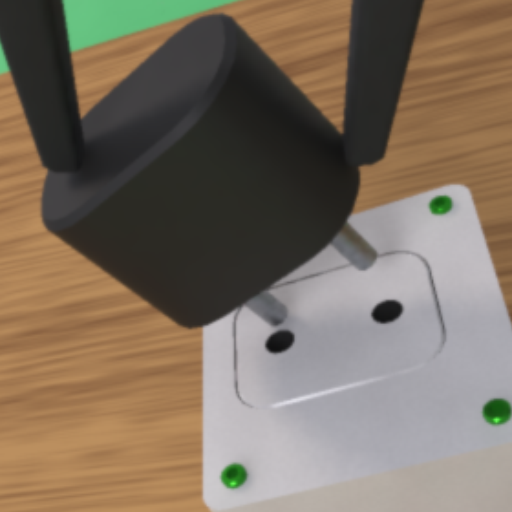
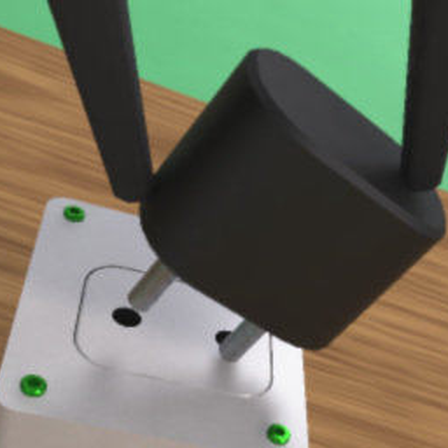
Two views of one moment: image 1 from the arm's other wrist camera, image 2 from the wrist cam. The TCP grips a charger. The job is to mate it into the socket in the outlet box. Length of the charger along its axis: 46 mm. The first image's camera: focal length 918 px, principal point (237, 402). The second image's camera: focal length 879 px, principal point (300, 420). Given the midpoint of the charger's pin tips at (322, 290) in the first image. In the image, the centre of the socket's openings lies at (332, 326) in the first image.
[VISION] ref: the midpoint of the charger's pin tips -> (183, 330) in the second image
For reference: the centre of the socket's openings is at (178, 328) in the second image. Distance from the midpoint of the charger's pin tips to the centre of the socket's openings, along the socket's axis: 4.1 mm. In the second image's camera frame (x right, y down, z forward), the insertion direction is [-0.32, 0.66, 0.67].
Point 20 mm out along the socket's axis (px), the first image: (296, 240)
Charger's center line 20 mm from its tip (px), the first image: (245, 222)
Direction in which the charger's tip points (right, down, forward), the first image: [0.66, 0.46, 0.59]
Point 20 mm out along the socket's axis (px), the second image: (206, 241)
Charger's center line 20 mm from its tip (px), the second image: (252, 254)
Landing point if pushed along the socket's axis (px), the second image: (177, 347)
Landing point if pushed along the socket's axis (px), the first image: (329, 306)
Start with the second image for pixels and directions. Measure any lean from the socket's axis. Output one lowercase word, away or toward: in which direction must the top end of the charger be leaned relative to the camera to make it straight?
toward
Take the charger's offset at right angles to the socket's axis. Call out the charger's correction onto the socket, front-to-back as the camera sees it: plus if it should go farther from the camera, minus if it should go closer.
+4.9 mm
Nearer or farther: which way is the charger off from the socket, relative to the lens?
Nearer
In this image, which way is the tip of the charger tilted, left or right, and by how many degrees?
Left, 20 degrees
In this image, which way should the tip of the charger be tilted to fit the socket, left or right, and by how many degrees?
Right, 20 degrees
